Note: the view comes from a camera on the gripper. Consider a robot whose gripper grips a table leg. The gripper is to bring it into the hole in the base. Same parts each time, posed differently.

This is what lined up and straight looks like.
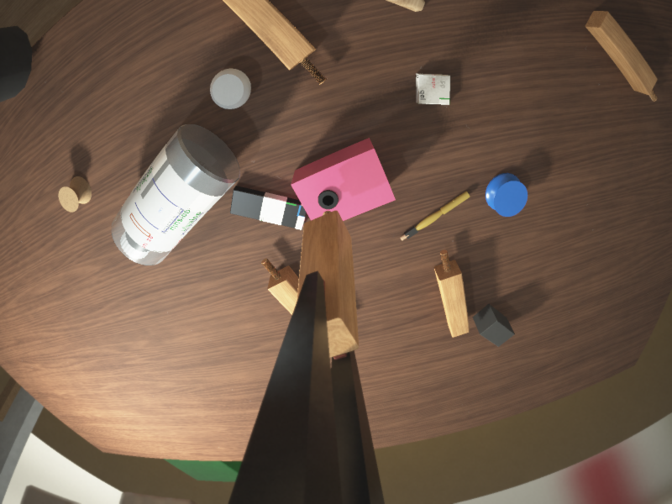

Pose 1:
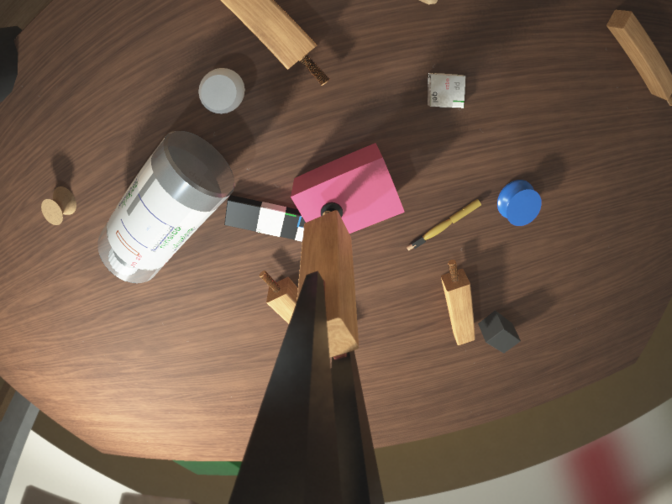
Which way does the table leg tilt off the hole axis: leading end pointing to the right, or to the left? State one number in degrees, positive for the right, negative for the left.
1
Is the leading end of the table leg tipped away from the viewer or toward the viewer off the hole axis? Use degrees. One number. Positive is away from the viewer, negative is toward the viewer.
2
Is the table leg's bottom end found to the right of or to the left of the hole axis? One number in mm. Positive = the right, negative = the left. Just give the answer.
-2.7
